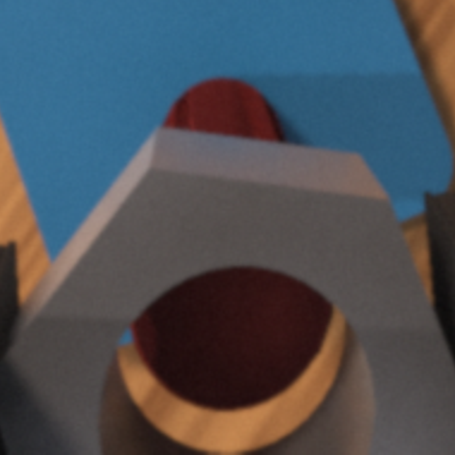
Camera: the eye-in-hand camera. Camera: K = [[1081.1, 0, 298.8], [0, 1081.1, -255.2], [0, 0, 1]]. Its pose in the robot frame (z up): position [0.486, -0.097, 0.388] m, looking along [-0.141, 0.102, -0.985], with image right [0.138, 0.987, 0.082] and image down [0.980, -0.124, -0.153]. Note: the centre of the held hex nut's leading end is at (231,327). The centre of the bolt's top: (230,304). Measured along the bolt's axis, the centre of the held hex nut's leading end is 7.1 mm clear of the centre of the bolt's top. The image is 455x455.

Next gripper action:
It's lined up and straight, so guide it straight on.
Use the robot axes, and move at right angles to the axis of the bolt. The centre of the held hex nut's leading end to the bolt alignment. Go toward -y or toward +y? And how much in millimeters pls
0.0 mm
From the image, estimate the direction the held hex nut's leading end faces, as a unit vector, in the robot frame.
[0.01, -0.01, -1.00]
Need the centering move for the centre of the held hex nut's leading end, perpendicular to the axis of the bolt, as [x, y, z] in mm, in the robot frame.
[0.0, 0.0, 0.0]
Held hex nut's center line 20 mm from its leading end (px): (237,410)
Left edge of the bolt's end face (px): (133,313)
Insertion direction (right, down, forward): [-0.08, 0.15, 0.98]
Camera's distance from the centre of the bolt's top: 13.8 cm
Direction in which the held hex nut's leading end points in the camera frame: [-0.09, 0.16, 0.98]
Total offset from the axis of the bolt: 0.0 mm
